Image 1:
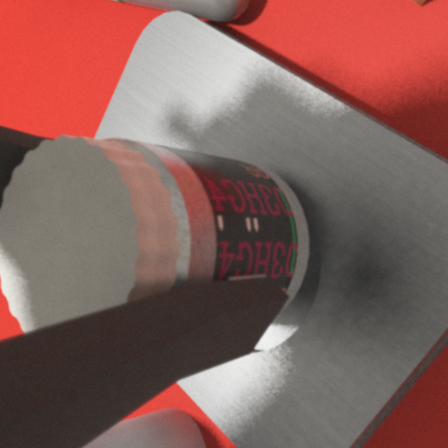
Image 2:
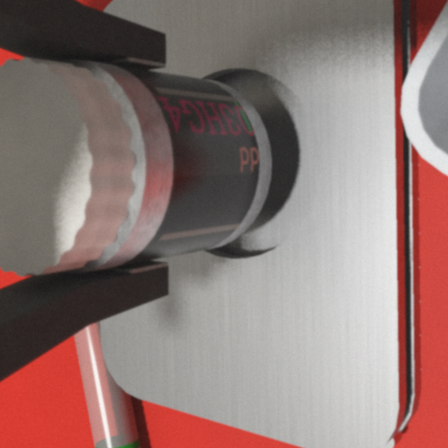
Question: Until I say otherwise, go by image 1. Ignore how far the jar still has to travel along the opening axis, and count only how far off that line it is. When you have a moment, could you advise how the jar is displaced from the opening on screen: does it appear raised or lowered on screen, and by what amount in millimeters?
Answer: Raised, 5 mm
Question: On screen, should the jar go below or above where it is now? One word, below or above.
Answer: below
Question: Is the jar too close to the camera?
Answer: Yes.
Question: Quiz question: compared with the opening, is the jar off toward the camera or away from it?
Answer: Toward it
